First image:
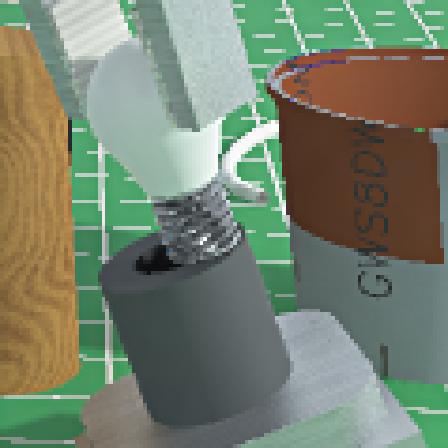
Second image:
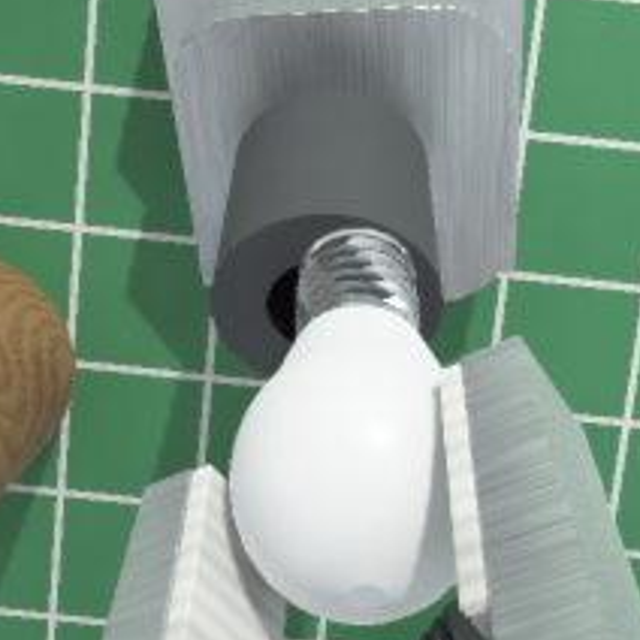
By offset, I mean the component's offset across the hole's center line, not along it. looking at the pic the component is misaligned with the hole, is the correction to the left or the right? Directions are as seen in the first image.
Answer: to the left
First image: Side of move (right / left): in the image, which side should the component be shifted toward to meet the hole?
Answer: Left
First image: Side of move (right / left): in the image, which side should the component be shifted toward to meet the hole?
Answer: Left
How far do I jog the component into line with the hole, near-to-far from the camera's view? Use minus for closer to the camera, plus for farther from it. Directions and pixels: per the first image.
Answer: +3.0 mm
